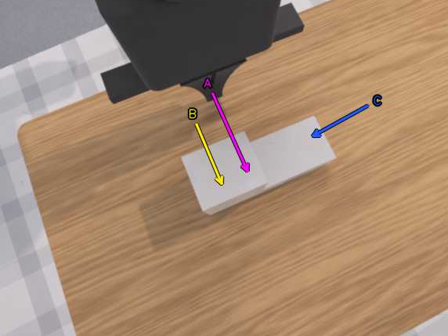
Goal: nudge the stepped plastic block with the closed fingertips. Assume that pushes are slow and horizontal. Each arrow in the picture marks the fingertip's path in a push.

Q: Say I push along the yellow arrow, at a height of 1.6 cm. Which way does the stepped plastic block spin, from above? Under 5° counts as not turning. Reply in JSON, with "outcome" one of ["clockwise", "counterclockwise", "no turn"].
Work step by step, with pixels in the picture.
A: The push goes from [196, 124] to [221, 183].
In the picture, it goes mostly down.
The center of mass is at [248, 168].
The push's line passes left of the center of mass.
Pushing down, left of the center of mass, turns it counterclockwise.
Answer: {"outcome": "counterclockwise"}
